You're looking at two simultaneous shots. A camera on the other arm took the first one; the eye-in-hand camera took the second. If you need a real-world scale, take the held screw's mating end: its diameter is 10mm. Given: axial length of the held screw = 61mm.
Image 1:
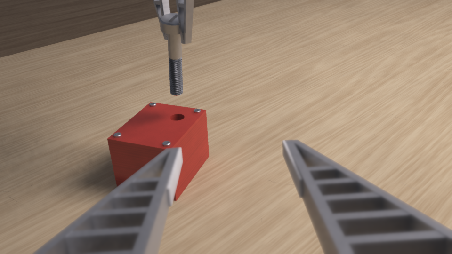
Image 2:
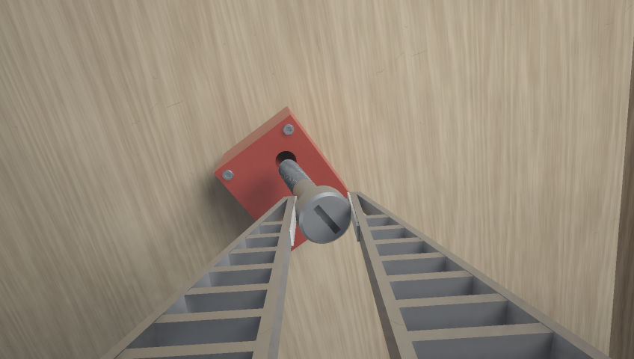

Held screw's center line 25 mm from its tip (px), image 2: (300, 185)
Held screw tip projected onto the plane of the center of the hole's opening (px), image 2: (286, 158)
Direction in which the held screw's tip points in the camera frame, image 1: [-0.04, 0.78, 0.62]
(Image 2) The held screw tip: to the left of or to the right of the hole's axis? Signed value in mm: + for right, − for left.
0
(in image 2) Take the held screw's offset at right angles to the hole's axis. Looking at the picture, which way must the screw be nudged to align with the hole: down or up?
Down
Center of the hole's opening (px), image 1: (177, 117)
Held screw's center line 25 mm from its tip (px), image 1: (175, 64)
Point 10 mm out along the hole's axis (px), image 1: (175, 106)
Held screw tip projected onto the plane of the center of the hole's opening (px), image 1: (179, 116)
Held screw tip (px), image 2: (287, 168)
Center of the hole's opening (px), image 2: (286, 161)
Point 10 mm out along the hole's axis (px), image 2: (286, 166)
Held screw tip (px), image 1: (176, 92)
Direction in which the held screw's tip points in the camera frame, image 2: [-0.29, -0.31, 0.91]
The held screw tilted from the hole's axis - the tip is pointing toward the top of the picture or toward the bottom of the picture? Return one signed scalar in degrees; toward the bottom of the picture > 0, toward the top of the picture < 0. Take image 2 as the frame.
-1
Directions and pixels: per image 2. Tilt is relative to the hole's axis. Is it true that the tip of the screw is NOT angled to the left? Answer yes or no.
no
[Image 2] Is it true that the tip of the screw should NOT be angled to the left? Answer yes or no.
yes
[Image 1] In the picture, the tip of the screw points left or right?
left
